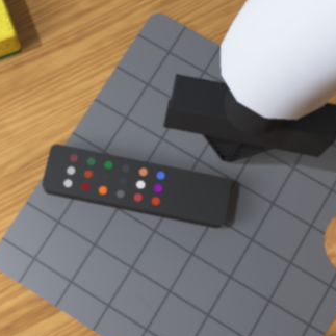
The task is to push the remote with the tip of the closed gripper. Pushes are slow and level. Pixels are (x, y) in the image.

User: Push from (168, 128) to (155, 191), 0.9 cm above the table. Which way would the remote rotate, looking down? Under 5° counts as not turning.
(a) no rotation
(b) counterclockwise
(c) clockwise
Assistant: c
